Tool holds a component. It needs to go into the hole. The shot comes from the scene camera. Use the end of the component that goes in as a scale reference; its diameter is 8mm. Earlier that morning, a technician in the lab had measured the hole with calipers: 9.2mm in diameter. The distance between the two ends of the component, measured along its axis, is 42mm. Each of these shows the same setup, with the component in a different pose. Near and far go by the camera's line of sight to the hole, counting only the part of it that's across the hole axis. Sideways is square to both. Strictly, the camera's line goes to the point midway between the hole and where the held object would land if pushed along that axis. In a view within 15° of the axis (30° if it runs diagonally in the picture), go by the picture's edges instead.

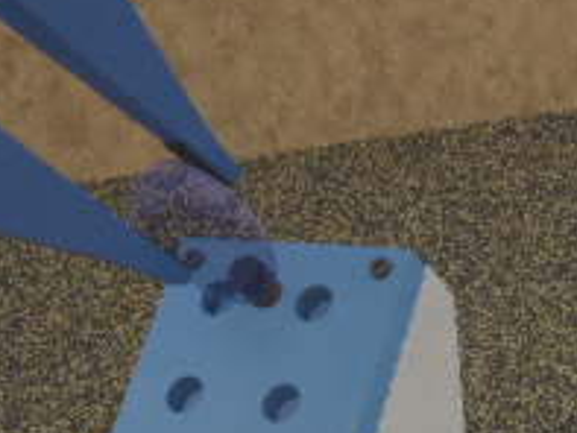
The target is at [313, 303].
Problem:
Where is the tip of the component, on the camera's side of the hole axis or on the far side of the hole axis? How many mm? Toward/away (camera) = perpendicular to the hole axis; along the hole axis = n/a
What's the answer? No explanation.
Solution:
11.0 mm to the far side

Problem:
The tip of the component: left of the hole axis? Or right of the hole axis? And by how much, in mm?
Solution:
5.8 mm left

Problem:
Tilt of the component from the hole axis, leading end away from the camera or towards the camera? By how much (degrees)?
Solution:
0 deg

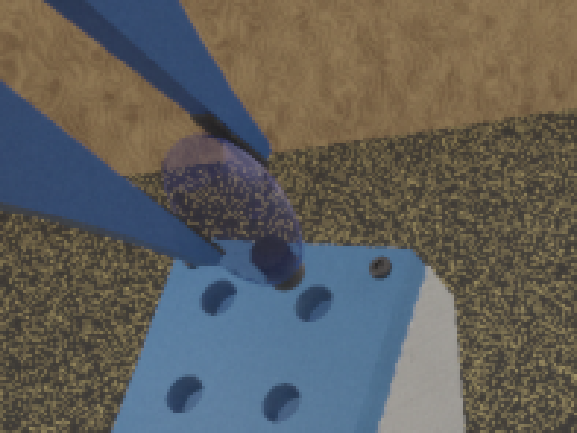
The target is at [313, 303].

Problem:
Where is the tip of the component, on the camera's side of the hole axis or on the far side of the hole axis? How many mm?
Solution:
0.5 mm to the camera's side

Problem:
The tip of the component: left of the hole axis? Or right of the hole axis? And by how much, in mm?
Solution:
0.2 mm right

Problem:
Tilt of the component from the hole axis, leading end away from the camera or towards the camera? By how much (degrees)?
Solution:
5 deg away

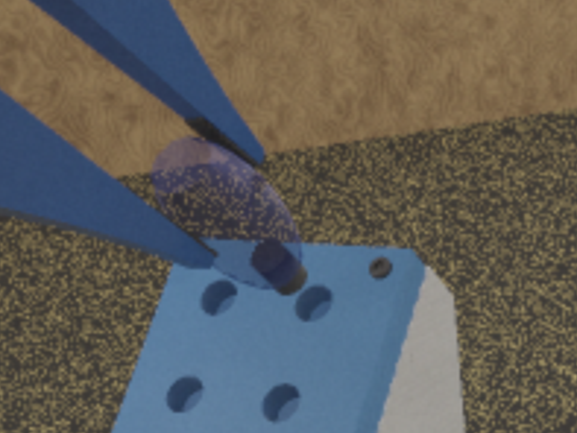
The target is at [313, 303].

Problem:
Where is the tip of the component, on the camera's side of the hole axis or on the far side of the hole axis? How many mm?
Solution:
0.0 mm

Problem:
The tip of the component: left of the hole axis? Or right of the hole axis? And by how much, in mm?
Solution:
0.0 mm

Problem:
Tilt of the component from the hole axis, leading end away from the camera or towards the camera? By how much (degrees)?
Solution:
0 deg

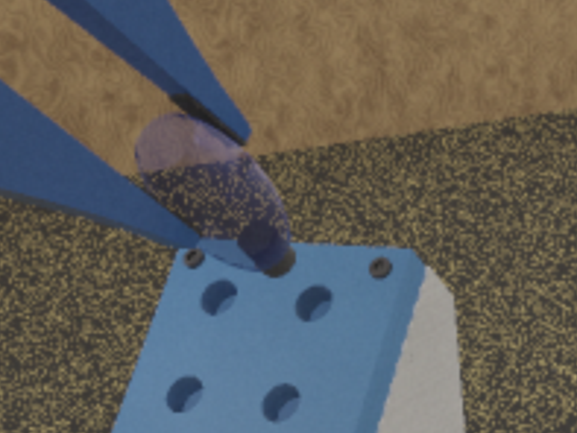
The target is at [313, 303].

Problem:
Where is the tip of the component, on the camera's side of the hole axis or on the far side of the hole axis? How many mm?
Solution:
1.6 mm to the camera's side

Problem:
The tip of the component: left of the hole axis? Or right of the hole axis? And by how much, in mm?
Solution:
0.8 mm right

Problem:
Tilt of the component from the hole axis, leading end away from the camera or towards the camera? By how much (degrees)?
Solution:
0 deg

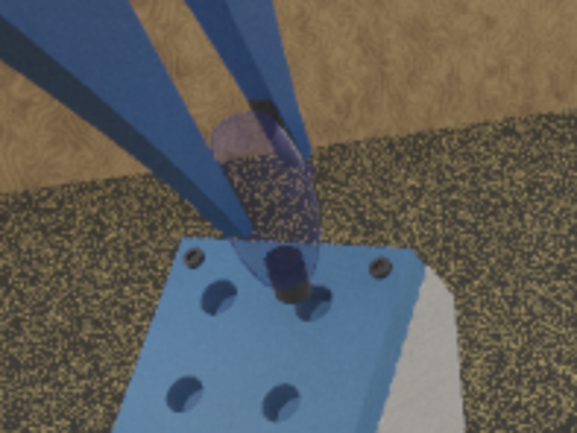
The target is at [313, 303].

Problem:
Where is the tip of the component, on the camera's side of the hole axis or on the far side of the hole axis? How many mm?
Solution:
2.5 mm to the far side

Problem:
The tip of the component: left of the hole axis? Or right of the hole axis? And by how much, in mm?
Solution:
1.4 mm left

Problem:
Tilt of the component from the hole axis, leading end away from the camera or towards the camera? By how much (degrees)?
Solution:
3 deg towards

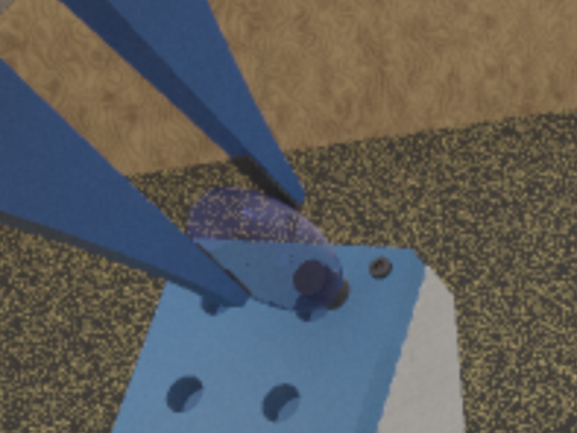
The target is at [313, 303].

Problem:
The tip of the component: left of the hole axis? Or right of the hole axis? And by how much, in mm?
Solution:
4.8 mm right

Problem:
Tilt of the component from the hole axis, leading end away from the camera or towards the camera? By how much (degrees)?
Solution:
5 deg away

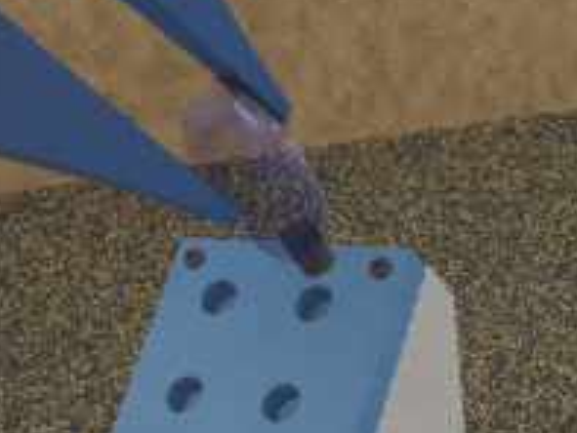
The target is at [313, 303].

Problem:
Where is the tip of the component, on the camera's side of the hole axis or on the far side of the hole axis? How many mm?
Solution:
0.9 mm to the far side

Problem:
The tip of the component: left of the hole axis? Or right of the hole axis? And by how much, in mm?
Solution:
6.6 mm right

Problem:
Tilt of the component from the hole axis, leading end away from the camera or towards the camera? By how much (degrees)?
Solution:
17 deg towards

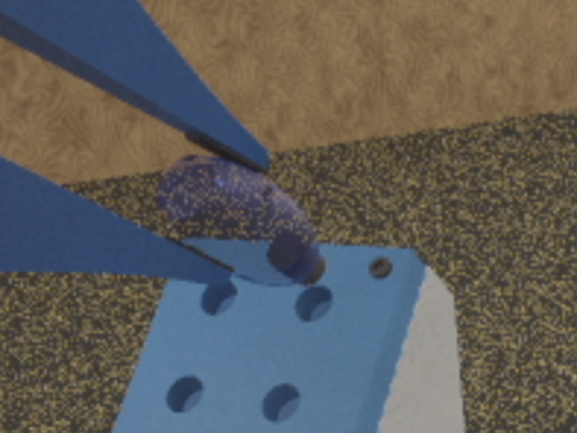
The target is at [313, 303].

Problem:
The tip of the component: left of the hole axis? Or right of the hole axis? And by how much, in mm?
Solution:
4.5 mm right

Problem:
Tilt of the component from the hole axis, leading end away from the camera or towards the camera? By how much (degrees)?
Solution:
5 deg away
